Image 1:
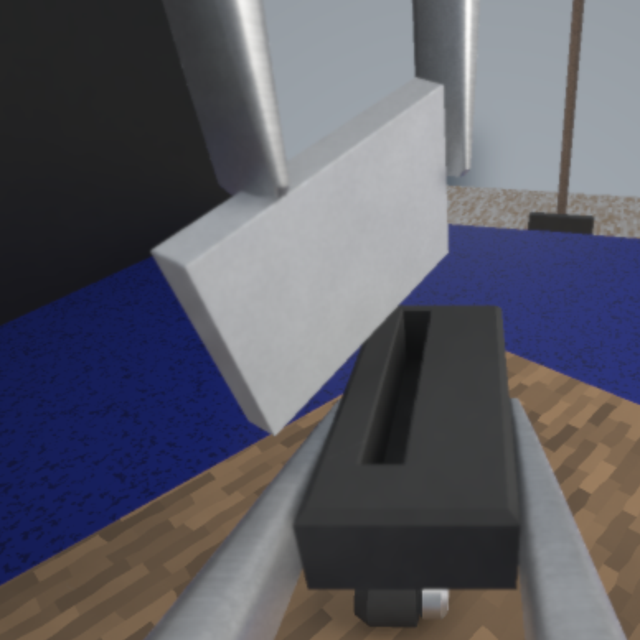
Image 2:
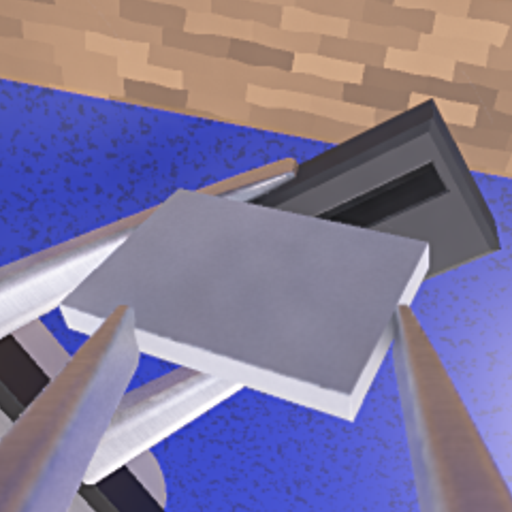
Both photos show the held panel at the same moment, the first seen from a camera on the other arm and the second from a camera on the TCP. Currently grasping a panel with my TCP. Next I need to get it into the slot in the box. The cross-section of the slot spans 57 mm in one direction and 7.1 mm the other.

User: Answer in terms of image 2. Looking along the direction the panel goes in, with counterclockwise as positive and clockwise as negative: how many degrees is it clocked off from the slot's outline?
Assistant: -29°
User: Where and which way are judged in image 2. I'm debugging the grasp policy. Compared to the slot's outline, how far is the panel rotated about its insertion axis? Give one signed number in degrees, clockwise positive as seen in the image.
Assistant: 29°
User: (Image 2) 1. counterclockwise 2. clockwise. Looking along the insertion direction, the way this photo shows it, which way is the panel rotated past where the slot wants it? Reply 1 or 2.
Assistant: 2
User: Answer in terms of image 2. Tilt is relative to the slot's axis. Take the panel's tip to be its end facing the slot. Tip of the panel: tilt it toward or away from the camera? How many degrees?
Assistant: Away, 16°
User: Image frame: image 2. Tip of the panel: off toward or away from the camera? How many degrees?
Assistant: Toward, 16°
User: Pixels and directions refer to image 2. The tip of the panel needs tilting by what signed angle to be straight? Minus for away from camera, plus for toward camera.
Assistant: -16°
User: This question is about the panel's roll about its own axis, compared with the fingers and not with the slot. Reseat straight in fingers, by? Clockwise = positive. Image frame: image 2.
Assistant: +4°
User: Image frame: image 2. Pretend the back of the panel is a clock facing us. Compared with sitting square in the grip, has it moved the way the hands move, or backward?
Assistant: It has moved backward, 4°.
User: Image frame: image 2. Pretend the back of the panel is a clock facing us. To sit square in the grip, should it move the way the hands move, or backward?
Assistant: It should move the way the hands move, 4°.
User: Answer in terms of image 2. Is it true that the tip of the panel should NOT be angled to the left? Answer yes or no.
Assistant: no
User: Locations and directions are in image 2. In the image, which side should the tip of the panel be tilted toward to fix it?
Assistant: Left
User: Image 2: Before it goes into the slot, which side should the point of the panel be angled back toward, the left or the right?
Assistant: It should be angled back toward the left.
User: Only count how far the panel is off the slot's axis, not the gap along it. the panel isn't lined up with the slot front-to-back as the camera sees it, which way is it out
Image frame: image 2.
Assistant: forward, toward the camera
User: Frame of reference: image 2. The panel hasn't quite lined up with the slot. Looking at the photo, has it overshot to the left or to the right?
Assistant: It has overshot to the left.
